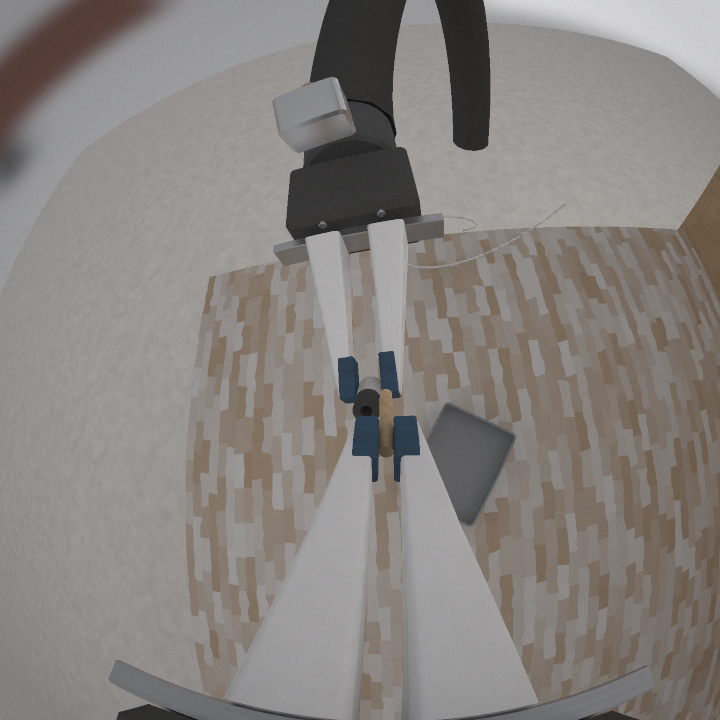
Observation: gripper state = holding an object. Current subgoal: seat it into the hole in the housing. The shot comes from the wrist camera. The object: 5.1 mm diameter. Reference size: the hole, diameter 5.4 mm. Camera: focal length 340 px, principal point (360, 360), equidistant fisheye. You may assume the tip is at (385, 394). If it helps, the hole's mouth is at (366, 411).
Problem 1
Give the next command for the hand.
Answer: Swing the object's tail end 4° left and 4° closer to the camera, pivoting on its tip. Shift the object 7.0 mm left and 10.5 mm farther from the camera. Then push it straight in.
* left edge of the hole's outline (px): (360, 410)
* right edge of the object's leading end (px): (391, 394)
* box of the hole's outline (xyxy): [360, 405, 372, 416]
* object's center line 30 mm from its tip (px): (386, 439)
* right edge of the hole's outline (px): (372, 412)
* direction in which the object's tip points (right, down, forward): [0.06, -0.44, 0.90]
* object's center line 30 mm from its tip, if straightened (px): (381, 434)
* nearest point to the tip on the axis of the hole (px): (366, 412)
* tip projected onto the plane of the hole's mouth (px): (386, 392)
